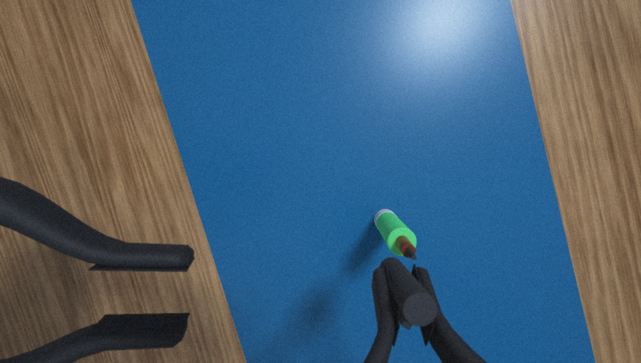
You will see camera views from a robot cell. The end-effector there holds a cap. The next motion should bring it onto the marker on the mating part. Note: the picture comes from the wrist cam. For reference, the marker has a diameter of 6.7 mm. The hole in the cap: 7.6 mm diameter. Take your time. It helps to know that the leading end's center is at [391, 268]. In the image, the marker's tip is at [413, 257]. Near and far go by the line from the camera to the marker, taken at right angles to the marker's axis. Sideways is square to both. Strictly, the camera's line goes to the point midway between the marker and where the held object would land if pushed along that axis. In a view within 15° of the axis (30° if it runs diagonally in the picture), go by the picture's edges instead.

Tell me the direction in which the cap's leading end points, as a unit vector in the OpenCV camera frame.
[-0.01, -0.03, 1.00]
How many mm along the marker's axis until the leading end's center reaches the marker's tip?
0.5 mm
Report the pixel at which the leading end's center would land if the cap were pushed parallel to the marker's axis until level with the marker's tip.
[390, 268]
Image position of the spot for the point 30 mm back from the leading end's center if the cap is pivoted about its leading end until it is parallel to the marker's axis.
[408, 305]
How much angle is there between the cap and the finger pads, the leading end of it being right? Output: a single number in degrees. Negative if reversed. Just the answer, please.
0.0
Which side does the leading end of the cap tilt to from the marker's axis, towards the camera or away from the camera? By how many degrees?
away, 1.3°
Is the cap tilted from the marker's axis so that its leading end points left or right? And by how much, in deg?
left, 4.0°
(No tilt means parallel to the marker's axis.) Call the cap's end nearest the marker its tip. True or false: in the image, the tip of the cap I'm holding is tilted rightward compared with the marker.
False
